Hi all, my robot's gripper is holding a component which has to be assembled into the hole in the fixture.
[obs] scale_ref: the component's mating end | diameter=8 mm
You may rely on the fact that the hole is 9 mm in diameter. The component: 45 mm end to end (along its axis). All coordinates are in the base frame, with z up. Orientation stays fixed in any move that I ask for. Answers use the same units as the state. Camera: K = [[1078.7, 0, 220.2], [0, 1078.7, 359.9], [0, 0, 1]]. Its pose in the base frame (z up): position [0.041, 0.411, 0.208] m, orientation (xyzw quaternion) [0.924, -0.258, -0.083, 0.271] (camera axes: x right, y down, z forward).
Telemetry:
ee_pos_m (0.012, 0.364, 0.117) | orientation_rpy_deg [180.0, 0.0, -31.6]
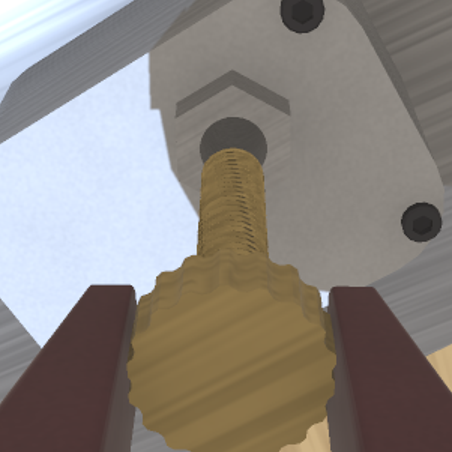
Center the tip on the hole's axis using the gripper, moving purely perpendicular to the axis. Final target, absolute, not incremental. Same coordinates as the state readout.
(0.012, 0.364, 0.117)
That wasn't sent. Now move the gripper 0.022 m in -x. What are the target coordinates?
(-0.010, 0.364, 0.117)
